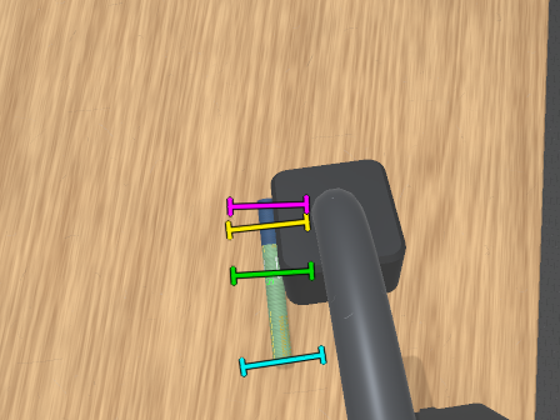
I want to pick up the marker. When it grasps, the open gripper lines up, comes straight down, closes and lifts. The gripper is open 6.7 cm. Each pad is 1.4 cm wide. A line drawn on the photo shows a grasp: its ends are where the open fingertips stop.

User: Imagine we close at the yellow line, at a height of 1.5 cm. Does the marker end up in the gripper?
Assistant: No.
